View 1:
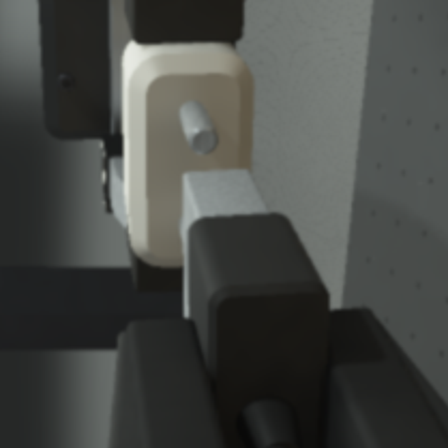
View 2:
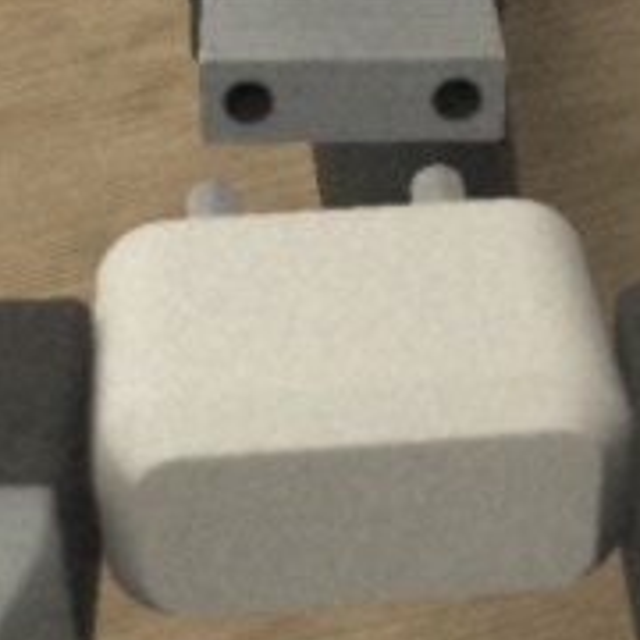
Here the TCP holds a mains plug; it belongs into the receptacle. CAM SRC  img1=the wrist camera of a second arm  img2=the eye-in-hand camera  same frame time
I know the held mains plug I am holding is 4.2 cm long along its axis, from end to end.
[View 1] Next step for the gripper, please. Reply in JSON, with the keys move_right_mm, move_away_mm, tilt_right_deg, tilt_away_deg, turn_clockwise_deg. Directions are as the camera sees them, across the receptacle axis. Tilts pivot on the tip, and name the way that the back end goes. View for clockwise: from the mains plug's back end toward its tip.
{"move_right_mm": -1.1, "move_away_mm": 2.7, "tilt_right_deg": 0, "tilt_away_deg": -3, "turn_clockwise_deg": 1}
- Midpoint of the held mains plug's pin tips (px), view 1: (203, 202)
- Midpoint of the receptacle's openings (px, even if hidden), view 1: (216, 266)
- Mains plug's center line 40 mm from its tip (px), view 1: (177, 127)
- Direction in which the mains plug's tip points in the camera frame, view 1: [0.01, 0.35, -0.94]
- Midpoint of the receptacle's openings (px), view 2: (352, 100)
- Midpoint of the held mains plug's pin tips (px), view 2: (324, 190)
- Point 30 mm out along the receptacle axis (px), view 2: (367, 292)
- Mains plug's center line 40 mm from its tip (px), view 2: (368, 509)
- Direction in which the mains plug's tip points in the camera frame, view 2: [-0.14, -0.56, 0.82]
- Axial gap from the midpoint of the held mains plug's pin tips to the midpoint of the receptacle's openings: 14.7 mm
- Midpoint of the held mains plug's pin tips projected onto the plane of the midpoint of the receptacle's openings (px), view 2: (320, 103)
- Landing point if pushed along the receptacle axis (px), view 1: (218, 246)
